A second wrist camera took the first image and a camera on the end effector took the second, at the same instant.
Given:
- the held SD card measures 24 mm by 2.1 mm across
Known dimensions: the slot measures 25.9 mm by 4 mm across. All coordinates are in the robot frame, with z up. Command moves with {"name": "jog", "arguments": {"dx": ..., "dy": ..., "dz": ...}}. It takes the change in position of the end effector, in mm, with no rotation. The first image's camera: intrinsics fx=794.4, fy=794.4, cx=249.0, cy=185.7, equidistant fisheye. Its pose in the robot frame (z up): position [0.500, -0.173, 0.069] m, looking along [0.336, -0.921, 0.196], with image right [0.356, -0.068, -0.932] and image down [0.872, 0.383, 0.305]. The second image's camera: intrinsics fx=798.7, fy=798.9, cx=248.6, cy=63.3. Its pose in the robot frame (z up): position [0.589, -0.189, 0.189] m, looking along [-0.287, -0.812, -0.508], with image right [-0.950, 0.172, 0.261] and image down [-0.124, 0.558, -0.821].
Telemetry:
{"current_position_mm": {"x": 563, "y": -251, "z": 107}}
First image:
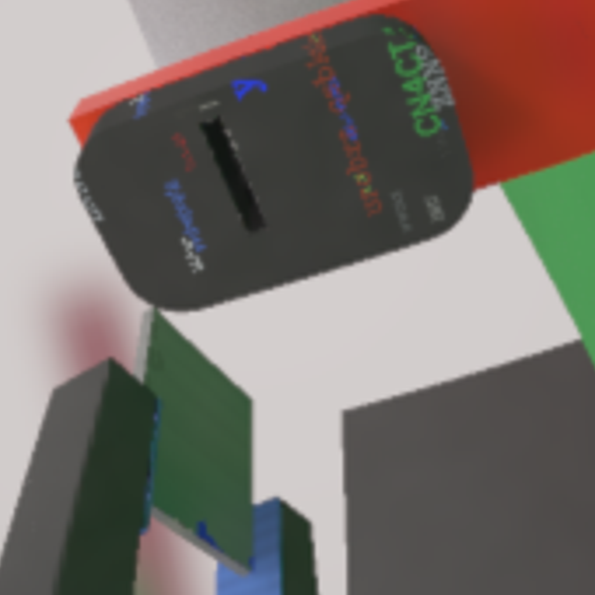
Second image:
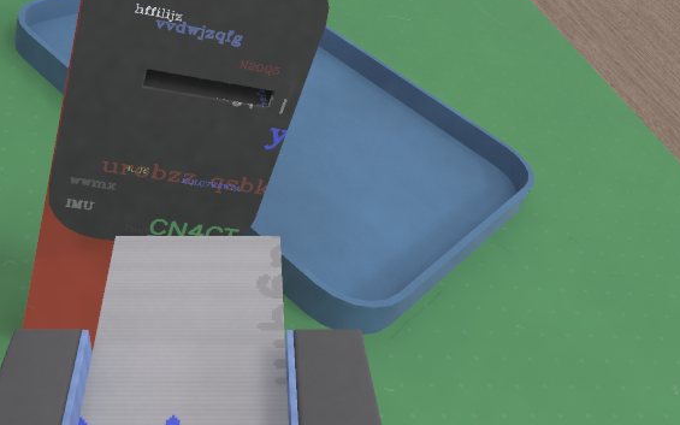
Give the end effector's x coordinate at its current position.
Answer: 563
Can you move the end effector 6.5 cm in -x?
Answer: {"name": "jog", "arguments": {"dx": -65, "dy": 0, "dz": 0}}
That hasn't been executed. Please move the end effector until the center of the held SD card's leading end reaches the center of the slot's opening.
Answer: {"name": "jog", "arguments": {"dx": -9, "dy": -47, "dz": -5}}
